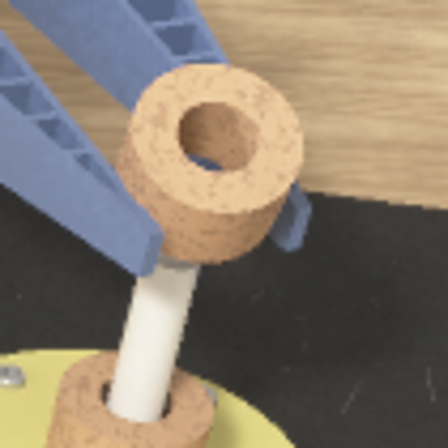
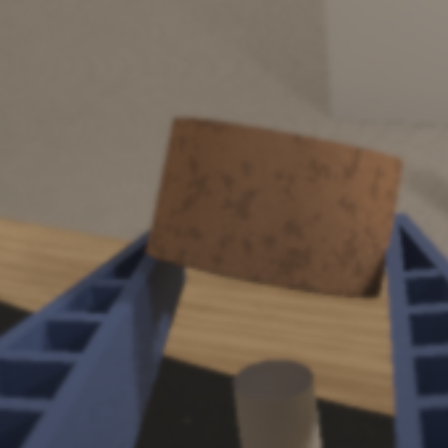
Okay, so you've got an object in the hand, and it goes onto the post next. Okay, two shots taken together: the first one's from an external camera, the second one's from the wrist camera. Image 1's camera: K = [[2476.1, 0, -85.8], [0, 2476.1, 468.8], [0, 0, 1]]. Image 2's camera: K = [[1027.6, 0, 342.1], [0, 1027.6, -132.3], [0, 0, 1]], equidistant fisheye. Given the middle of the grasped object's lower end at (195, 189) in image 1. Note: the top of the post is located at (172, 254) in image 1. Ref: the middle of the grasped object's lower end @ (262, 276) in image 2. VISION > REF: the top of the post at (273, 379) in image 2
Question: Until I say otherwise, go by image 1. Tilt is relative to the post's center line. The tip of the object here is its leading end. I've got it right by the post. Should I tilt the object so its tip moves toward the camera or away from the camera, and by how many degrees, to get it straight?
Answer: Tip toward the camera, 27°
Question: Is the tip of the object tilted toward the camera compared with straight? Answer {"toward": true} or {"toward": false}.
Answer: {"toward": false}
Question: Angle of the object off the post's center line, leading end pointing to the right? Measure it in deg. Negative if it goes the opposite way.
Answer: -5
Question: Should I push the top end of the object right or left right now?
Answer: Left
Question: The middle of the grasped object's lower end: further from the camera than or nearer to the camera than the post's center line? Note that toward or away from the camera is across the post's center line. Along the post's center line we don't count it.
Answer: Nearer
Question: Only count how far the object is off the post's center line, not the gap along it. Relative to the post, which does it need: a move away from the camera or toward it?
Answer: away
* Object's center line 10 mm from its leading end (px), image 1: (207, 161)
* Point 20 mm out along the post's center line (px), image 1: (195, 162)
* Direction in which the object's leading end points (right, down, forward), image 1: [-0.12, 0.41, 0.91]
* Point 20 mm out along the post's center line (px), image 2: (259, 248)
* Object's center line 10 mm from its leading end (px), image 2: (276, 202)
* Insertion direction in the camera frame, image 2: [0.06, 1.00, 0.07]
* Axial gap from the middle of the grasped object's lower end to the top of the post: 15 mm
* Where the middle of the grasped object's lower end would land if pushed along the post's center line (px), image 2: (272, 373)
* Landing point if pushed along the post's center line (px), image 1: (178, 258)
